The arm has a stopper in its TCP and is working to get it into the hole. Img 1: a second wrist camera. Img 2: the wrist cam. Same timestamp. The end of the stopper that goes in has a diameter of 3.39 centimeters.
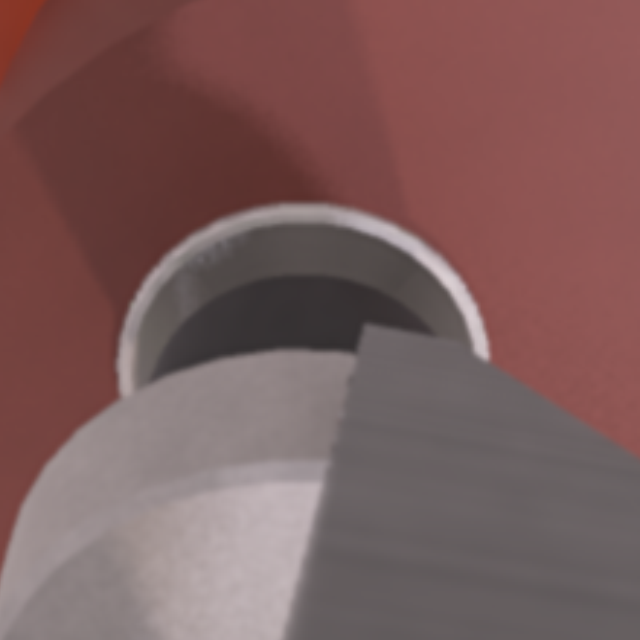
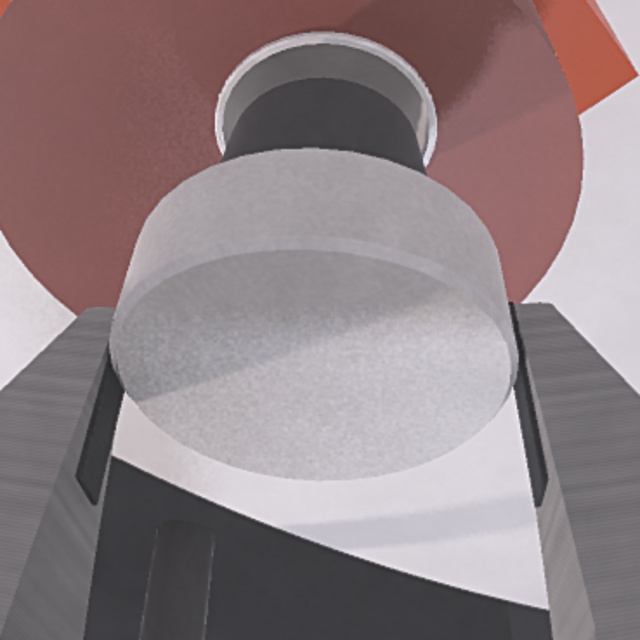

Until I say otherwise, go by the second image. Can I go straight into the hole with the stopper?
Yes. It's lined up and straight, so push it straight in.
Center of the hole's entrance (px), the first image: x=303, y=380
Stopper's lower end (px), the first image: x=304, y=415
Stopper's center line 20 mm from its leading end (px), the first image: x=304, y=540
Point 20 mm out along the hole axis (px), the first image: x=303, y=495
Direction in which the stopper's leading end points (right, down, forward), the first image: [-0.01, -0.56, 0.83]
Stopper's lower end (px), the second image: x=324, y=158
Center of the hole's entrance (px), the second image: x=325, y=133
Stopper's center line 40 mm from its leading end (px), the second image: x=313, y=358
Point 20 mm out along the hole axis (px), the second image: x=321, y=214
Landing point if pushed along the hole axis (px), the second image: x=325, y=134
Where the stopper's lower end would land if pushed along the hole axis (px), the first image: x=304, y=380
